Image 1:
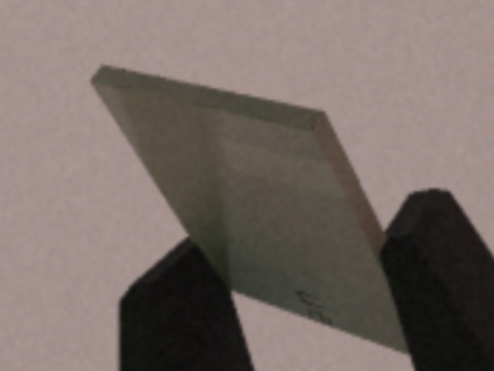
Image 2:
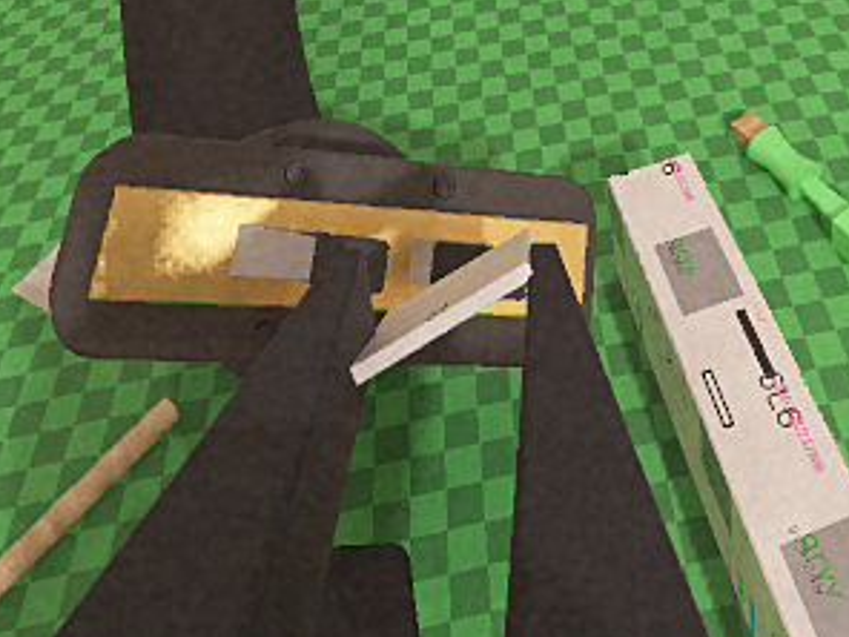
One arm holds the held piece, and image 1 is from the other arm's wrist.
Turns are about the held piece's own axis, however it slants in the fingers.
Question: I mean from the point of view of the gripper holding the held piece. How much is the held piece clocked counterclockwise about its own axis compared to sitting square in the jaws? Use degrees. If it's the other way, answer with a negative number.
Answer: 27
